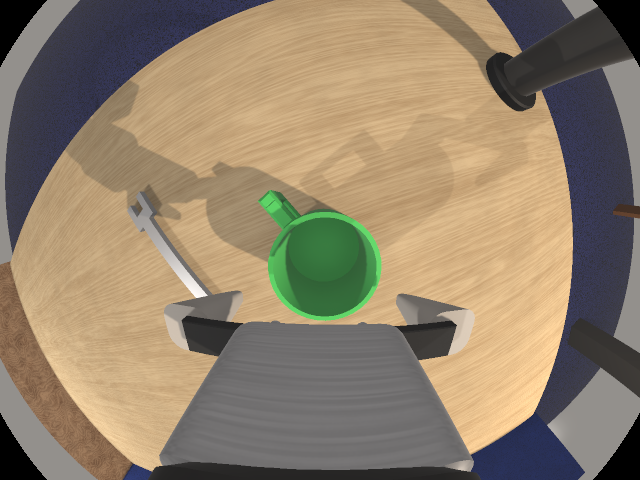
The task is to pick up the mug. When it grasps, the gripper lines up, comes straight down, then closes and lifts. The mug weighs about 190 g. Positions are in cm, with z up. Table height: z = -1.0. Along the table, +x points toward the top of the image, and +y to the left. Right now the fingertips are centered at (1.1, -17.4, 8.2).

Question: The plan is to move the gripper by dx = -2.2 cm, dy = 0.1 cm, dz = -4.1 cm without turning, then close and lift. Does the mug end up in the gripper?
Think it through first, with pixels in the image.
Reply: Open fingertips: (260, 301) and (377, 303)
Their height above the table: 5.1 cm
Way in: clear.
The fingers overlap it by 2.6 cm from their tips.
They meet a corner or a slope.
That's too steep for friction to hold.
Answer: No

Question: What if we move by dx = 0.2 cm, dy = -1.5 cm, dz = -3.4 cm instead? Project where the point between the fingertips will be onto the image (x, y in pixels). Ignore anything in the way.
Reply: (339, 278)

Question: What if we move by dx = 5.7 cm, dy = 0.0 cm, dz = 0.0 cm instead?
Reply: (319, 205)
